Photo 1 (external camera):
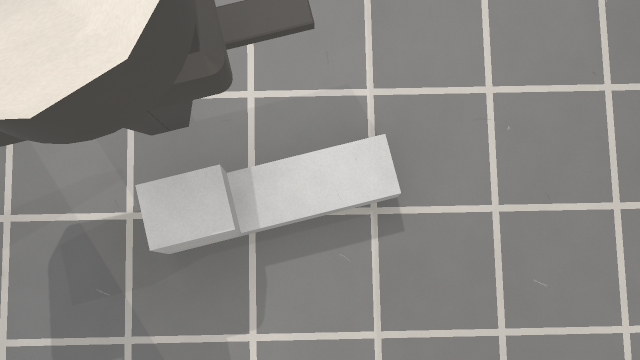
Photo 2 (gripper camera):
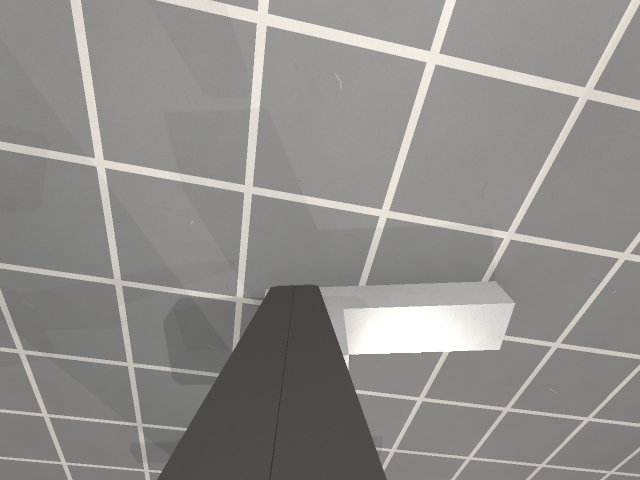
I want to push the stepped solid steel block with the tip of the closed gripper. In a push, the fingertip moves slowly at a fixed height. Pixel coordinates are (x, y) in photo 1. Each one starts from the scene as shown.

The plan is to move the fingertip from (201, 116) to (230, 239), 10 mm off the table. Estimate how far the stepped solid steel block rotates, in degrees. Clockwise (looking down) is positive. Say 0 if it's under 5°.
-27

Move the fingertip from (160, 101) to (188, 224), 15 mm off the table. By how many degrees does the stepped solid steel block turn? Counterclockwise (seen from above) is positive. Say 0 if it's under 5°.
19

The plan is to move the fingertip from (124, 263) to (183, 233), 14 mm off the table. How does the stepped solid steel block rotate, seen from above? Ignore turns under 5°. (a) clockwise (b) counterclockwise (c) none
c

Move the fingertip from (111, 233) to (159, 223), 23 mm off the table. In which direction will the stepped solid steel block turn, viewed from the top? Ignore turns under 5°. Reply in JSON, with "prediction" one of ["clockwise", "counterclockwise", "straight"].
{"prediction": "straight"}

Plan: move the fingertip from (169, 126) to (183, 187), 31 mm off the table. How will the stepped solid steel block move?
It slides, and turns counterclockwise by about 5° (seen from above).

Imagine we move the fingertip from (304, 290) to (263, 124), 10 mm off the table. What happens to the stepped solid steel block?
It slides, and turns counterclockwise by about 50° (seen from above).

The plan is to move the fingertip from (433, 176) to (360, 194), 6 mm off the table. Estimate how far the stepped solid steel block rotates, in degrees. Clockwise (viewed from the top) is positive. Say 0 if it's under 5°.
0

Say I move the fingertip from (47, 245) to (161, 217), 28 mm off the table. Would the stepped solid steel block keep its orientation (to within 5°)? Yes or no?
Yes

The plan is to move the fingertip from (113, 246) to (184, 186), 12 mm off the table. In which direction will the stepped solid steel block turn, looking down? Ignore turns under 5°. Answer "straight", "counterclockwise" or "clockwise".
clockwise

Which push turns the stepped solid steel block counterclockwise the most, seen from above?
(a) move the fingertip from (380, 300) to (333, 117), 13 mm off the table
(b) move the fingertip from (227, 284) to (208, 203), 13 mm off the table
(a)
